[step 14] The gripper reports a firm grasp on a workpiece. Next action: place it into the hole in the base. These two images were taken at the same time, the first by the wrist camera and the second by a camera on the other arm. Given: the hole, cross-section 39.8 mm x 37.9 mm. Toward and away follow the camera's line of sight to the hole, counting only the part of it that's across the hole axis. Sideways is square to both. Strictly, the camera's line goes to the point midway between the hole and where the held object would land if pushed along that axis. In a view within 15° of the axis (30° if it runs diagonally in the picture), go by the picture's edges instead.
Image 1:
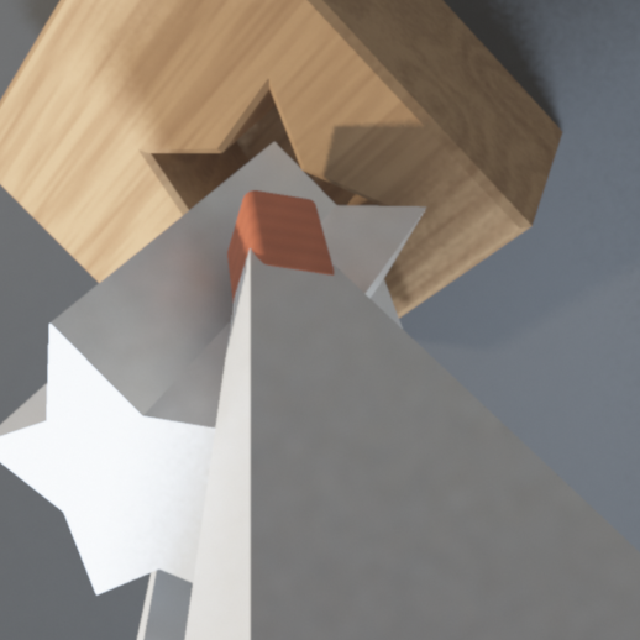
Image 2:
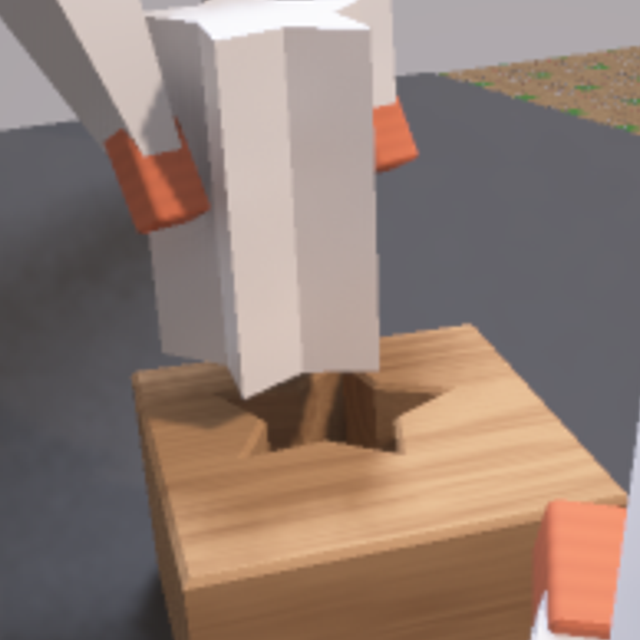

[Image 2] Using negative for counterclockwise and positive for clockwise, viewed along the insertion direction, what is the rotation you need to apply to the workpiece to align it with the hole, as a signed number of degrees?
+26°
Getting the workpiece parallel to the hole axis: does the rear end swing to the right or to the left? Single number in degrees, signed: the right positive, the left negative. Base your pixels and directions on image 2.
-1
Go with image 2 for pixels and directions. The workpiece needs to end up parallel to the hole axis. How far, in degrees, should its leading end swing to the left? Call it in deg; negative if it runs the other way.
-1
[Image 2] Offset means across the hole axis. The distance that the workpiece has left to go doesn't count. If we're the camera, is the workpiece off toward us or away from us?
away from us
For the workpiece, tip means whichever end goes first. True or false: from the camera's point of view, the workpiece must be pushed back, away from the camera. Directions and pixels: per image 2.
False
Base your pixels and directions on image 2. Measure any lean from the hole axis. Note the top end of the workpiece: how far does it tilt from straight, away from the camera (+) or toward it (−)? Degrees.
-2°
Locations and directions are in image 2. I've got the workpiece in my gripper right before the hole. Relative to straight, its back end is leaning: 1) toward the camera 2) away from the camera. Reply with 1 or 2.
1
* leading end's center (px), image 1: (312, 267)
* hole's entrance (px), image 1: (253, 216)
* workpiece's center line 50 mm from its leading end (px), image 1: (159, 447)
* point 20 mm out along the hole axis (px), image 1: (204, 269)
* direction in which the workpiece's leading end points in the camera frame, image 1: [0.49, -0.52, 0.70]
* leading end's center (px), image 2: (280, 346)
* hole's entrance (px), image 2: (331, 407)
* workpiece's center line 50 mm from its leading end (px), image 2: (262, 64)
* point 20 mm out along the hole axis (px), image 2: (324, 300)
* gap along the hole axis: 7.7 mm
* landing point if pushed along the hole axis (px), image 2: (284, 385)
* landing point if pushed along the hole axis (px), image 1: (327, 247)
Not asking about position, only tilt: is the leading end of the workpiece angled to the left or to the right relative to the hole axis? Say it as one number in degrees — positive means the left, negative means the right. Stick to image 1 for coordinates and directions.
-3
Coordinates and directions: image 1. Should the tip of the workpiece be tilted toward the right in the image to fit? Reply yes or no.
no
